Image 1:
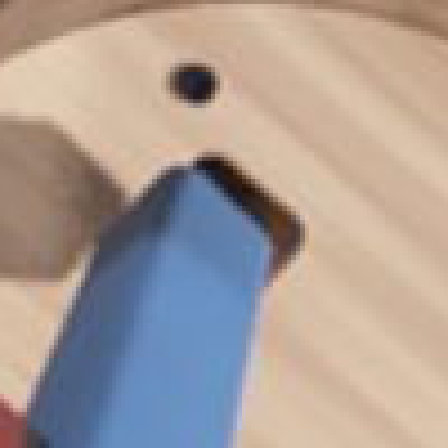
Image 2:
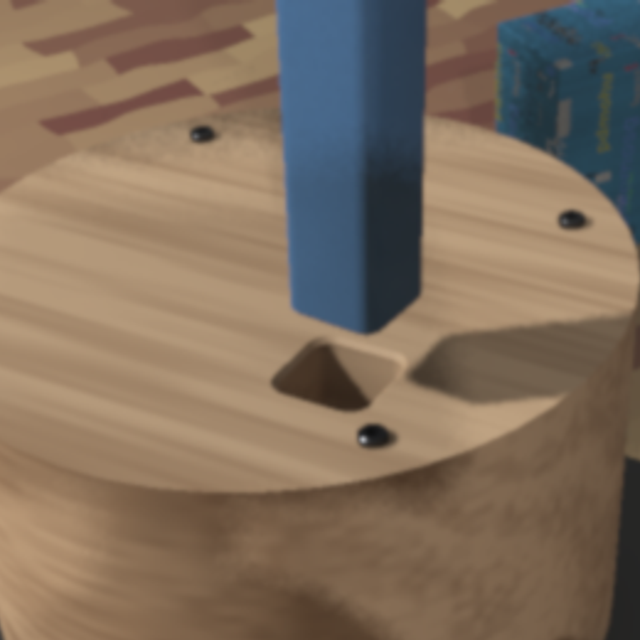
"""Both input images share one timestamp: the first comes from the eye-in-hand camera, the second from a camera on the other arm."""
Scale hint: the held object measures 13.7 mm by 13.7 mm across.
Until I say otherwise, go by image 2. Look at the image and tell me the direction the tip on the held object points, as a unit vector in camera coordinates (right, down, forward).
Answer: [0.00, 0.69, 0.72]

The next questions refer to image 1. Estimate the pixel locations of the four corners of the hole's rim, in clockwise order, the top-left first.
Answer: (206, 144), (308, 232), (220, 328), (119, 243)

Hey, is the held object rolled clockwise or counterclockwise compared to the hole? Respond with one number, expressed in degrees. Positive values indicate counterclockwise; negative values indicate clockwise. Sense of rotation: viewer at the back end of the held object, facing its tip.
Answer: -3

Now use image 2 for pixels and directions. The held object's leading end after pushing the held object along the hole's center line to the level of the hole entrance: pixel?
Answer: (361, 380)

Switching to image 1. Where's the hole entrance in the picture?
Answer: (213, 238)

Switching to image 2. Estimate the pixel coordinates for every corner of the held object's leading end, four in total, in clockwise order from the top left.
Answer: (288, 310), (342, 267), (423, 293), (371, 338)

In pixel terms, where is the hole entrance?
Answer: (339, 372)

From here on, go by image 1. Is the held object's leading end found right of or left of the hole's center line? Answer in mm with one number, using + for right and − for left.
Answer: -2.9

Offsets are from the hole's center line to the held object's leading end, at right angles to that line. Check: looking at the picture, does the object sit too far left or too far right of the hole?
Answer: Too far left

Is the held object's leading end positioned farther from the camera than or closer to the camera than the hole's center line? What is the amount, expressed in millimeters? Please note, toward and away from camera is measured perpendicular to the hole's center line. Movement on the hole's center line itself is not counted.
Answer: Closer, 2.1 mm

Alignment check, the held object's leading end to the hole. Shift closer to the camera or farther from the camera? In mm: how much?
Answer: Farther, 2.1 mm

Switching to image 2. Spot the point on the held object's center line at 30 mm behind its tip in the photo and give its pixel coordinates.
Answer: (353, 70)

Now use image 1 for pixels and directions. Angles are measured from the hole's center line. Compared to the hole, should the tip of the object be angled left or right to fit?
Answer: Left.

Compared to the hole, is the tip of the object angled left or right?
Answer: Right.

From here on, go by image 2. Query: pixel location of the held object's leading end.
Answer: (356, 302)

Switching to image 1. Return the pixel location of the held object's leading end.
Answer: (183, 248)

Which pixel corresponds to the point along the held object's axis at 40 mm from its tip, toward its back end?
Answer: (139, 390)

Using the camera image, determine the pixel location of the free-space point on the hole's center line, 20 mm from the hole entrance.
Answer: (206, 298)

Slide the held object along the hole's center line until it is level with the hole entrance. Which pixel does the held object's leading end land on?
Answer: (188, 214)

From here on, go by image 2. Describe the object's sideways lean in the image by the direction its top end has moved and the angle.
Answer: Right, 2°

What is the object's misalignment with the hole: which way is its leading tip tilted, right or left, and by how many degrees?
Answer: Left, 2 degrees
